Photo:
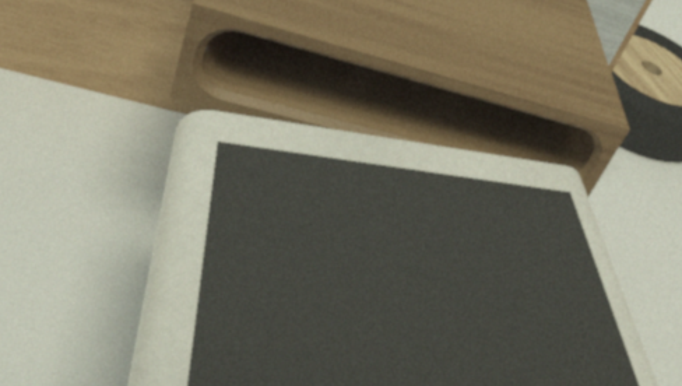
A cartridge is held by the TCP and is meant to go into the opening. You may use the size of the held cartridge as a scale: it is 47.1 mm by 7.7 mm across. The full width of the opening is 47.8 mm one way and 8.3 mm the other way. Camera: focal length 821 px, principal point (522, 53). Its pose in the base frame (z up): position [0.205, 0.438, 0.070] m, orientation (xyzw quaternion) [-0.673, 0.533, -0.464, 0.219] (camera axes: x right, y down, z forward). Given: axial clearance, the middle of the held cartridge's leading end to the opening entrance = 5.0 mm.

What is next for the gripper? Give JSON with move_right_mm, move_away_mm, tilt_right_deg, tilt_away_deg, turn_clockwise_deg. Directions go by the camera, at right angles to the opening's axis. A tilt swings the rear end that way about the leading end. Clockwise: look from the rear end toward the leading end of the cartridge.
{"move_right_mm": 1.6, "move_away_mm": -3.3, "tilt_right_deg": -7, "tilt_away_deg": -2, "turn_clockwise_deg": 1}
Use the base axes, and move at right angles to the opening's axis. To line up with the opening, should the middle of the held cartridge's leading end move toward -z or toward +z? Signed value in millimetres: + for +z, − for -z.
3.6
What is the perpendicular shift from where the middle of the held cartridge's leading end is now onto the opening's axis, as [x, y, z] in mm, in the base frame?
[0.1, -0.6, 3.6]
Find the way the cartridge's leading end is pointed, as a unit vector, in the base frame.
[0.97, 0.23, 0.01]
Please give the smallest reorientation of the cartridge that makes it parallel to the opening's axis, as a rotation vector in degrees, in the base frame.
[0, 0, -7]
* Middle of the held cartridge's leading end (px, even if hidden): (394, 162)
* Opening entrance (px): (410, 114)
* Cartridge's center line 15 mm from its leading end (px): (407, 265)
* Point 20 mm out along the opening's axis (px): (406, 238)
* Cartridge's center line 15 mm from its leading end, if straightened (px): (389, 261)
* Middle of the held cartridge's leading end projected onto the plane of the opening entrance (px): (395, 135)
